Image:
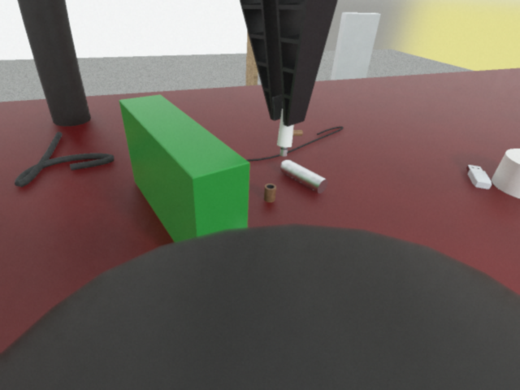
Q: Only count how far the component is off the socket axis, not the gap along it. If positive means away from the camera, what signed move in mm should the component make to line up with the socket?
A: -5.2 mm

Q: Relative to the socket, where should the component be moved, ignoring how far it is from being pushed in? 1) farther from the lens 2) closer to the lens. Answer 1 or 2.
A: 2

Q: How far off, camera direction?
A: 5.2 mm too far from the camera.

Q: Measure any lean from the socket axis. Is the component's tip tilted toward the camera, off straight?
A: Yes.

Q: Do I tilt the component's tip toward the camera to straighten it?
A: No.

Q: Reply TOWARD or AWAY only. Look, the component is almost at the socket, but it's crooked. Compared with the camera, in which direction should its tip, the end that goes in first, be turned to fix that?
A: AWAY

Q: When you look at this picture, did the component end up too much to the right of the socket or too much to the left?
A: right

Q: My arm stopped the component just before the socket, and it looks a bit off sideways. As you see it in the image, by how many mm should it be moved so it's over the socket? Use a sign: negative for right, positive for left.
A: +7.9 mm
